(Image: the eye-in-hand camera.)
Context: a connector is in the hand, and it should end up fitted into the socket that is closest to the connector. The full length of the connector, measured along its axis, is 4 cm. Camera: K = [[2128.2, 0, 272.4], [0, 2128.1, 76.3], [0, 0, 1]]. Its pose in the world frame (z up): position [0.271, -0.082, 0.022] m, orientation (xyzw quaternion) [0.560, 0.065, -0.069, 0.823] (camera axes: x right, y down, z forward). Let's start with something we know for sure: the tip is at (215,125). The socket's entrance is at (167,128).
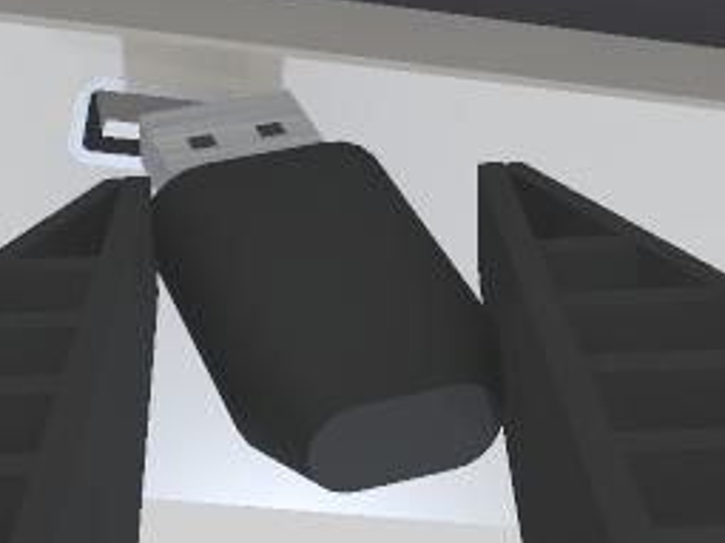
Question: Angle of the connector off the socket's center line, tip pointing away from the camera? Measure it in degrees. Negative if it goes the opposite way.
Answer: -7
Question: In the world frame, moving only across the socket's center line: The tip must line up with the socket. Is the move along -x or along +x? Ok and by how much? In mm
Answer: 3.0 mm -x
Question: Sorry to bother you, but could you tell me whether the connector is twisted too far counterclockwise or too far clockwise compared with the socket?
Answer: Counterclockwise
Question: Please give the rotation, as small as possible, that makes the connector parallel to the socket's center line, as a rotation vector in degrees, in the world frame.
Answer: [-3, 1, 11]
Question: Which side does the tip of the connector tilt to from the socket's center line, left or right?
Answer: left
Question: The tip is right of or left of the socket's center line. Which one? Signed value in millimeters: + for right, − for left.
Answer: +3.6
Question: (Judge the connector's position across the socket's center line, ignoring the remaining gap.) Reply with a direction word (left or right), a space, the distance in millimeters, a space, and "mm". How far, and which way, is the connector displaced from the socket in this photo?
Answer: right 3.6 mm
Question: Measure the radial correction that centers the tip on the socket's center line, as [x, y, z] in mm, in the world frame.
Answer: [-3.0, 0.6, 2.0]
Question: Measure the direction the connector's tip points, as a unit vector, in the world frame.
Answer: [-0.37, -0.93, -0.05]
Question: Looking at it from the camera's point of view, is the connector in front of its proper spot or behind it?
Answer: front
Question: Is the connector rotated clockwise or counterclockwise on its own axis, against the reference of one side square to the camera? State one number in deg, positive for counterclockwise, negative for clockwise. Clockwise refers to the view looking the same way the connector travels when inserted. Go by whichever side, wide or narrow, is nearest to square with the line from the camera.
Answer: -25
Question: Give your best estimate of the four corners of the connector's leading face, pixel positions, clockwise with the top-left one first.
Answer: (137,113), (289,87), (290,137), (140,164)
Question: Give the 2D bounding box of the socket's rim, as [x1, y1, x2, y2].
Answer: [80, 88, 253, 168]
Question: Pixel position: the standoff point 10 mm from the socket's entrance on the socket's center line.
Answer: (180,185)
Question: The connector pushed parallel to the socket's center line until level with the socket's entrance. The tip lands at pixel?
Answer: (210,109)
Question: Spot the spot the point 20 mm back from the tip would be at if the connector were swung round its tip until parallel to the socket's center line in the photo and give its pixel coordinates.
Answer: (249,247)
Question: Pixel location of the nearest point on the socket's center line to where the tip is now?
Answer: (171,145)
